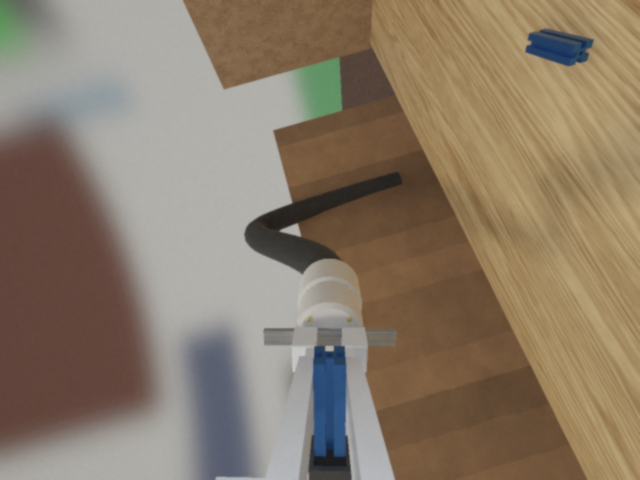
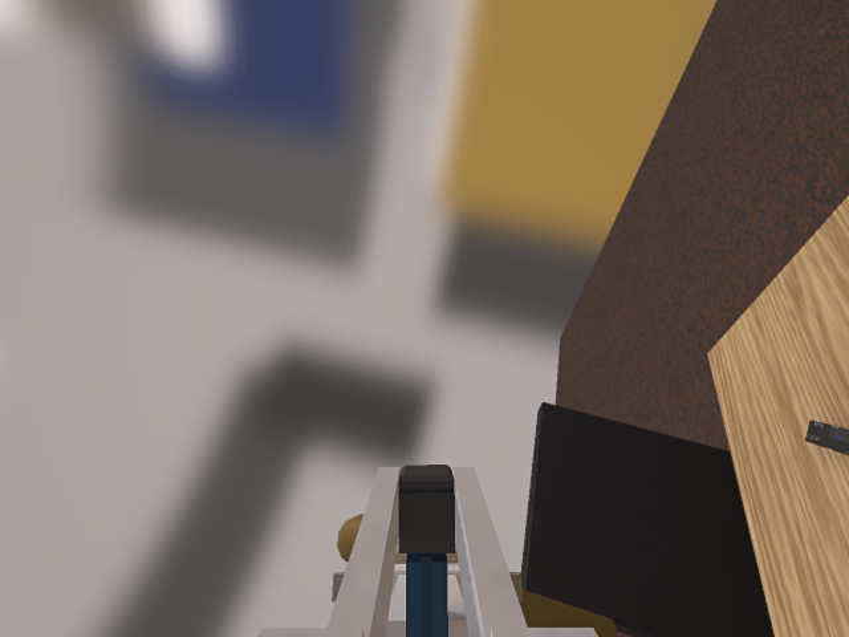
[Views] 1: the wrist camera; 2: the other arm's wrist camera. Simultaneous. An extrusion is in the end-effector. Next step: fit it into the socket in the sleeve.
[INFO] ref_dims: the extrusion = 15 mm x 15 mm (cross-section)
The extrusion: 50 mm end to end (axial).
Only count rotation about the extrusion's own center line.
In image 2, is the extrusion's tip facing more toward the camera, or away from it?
toward
